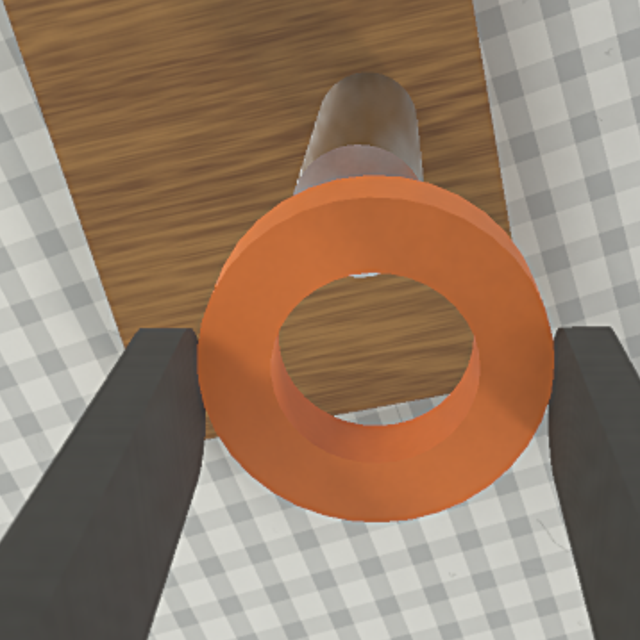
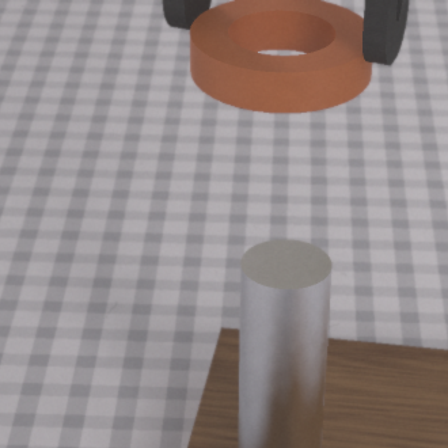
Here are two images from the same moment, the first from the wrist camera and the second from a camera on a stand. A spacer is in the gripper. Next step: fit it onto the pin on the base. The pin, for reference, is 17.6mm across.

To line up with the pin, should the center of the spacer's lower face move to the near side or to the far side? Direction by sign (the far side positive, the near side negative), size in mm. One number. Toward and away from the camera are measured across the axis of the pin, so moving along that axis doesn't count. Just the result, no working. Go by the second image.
-2.1
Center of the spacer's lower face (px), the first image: (375, 339)
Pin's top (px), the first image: (359, 212)
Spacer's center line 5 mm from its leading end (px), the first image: (375, 360)
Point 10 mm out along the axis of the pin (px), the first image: (356, 235)
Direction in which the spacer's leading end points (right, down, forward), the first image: [0.01, -0.45, 0.90]
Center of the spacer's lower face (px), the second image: (281, 72)
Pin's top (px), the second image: (286, 263)
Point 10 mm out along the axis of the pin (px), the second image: (287, 219)
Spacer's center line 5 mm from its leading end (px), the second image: (281, 46)
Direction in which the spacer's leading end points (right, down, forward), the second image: [-0.02, 0.81, 0.58]
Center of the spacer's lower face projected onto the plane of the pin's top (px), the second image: (275, 257)
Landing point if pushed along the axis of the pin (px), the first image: (379, 222)
